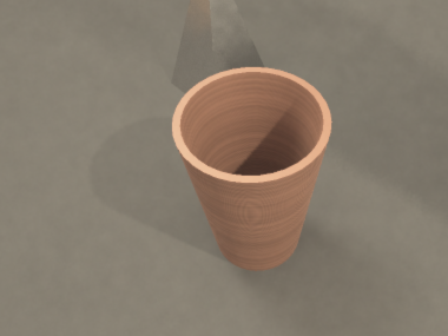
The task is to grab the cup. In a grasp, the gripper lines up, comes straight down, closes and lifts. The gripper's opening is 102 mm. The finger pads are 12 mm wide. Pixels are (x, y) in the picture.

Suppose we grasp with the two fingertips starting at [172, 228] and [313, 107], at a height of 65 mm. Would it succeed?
Yes
